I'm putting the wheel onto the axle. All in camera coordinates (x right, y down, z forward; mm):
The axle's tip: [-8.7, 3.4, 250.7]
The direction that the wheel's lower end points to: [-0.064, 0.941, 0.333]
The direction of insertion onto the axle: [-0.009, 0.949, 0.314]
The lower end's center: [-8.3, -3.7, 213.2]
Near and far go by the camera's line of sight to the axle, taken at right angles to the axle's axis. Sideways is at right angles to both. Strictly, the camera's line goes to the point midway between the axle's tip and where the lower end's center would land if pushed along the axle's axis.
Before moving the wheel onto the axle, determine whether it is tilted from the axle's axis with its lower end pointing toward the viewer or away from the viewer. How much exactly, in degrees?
Away, 1°
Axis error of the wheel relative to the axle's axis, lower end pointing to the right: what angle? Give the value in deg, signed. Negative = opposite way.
-3
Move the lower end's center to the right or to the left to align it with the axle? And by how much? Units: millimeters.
Right, 1.0 mm
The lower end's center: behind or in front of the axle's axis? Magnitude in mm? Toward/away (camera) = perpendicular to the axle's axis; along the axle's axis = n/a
In front, 33.4 mm
